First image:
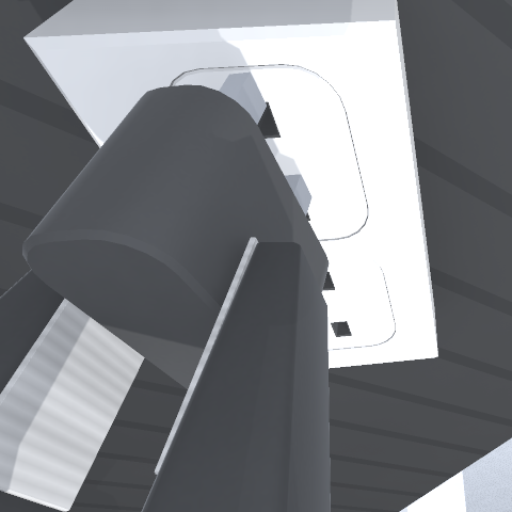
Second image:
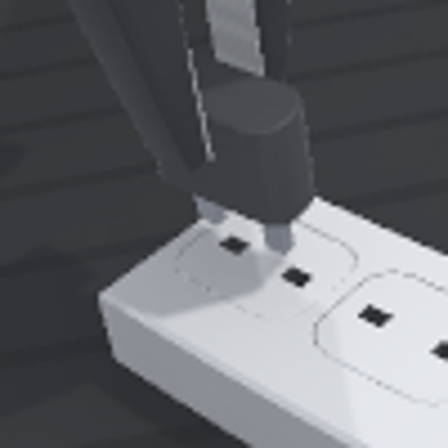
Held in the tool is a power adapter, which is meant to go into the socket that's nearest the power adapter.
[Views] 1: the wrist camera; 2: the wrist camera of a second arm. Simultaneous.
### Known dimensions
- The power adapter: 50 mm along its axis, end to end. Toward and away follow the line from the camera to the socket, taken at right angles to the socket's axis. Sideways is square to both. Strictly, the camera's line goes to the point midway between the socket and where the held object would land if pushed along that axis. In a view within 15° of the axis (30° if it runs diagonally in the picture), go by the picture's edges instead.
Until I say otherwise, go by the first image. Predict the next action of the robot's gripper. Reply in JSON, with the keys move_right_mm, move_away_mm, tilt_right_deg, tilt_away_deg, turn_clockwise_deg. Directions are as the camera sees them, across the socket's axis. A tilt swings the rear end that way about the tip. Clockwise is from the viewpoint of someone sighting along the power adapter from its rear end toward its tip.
{"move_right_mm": 2.1, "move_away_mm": 8.4, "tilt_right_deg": 4, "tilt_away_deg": -7, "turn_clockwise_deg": 6}
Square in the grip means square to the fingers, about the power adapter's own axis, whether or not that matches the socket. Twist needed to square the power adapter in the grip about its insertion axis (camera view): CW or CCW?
CW
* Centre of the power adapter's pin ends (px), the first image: (276, 141)
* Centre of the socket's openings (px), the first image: (279, 168)
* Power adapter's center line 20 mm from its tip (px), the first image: (247, 206)
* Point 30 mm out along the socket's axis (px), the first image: (254, 259)
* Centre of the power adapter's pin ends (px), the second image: (246, 233)
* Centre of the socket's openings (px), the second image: (264, 260)
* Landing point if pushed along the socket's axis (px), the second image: (248, 243)
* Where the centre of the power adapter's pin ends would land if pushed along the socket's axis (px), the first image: (279, 132)
